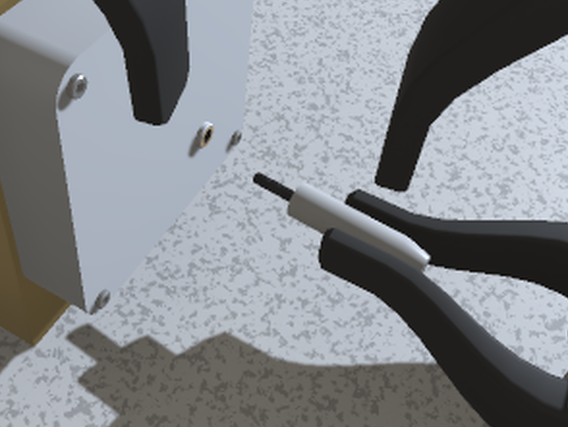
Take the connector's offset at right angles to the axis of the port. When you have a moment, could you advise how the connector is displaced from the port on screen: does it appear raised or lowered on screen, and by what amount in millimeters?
Lowered, 4.7 mm
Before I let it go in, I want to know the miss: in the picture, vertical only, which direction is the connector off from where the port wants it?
Down
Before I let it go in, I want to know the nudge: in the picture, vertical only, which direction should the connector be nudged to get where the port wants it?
Up
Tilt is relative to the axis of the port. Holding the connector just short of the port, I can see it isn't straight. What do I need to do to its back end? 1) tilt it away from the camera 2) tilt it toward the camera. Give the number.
1
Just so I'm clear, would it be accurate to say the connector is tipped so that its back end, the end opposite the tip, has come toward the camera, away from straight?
Yes
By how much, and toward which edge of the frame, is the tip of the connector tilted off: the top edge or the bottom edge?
3° toward the top edge
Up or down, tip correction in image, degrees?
Down 3°
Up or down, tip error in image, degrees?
Up 3°
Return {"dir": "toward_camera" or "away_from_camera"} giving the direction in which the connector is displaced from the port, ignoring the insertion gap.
{"dir": "away_from_camera"}
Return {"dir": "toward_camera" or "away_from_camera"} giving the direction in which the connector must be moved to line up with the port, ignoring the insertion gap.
{"dir": "toward_camera"}
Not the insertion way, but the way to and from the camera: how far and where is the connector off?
20.3 mm too far from the camera
